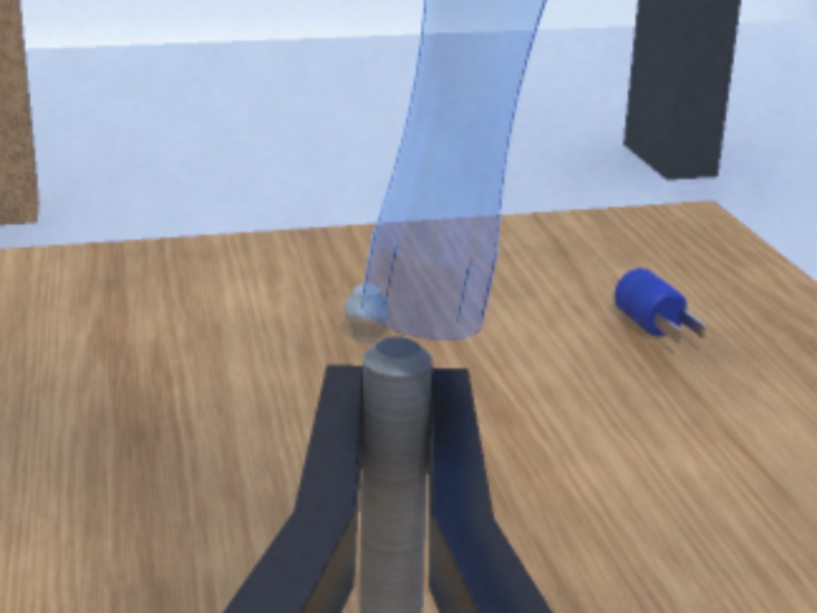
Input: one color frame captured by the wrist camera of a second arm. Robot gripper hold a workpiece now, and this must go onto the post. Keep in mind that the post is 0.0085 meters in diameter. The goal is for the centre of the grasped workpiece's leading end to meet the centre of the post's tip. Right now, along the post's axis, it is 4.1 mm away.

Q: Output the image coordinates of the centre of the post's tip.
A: (397, 347)
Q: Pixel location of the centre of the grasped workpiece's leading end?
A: (421, 314)
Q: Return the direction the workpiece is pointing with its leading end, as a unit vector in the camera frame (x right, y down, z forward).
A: [-0.17, 0.94, 0.30]
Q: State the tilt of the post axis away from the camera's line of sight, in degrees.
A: 62°
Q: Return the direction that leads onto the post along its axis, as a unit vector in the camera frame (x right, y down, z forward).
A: [-0.01, 0.93, 0.36]
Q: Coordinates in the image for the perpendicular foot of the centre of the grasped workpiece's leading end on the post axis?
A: (398, 316)
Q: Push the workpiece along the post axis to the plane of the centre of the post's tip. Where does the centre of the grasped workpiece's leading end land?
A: (420, 344)
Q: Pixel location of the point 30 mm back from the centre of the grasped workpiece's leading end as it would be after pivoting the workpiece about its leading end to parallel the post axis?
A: (429, 76)
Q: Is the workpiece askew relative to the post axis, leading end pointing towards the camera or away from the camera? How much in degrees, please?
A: Towards, 4°
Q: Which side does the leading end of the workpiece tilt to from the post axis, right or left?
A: Left
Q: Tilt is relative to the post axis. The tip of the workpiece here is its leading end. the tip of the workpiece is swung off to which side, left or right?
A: left
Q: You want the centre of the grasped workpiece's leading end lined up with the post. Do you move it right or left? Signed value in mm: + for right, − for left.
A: -2.7
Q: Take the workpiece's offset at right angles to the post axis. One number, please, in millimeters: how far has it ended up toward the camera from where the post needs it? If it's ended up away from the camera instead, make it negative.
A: -1.0 mm
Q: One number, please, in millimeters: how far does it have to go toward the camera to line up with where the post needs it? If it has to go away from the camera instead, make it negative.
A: +1.0 mm
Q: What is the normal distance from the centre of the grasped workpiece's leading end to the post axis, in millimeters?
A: 2.9 mm
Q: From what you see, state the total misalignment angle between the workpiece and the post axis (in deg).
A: 10°
